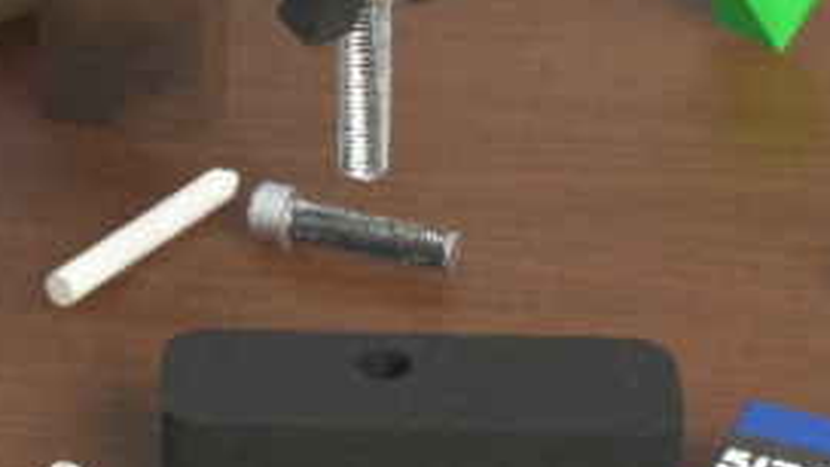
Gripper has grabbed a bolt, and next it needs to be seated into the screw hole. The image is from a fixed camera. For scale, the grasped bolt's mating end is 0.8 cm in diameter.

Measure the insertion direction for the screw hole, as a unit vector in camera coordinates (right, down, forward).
[0.07, 0.89, 0.46]
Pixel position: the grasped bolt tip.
[363, 168]
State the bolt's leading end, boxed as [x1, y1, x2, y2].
[339, 157, 387, 180]
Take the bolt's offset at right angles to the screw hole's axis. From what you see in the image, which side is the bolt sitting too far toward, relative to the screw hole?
The left
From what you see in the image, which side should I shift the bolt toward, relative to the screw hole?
The right
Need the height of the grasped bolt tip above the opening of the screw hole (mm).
42.8
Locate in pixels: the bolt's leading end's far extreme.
[363, 157]
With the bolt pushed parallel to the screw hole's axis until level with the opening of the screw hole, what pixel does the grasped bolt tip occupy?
[359, 388]
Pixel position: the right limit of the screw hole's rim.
[412, 365]
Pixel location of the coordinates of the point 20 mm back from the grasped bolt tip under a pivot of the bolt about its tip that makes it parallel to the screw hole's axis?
[365, 60]
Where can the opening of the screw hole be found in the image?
[384, 364]
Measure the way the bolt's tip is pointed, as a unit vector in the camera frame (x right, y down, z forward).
[0.07, 0.89, 0.46]
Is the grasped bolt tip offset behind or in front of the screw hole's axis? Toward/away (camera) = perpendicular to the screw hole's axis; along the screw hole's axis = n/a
In front
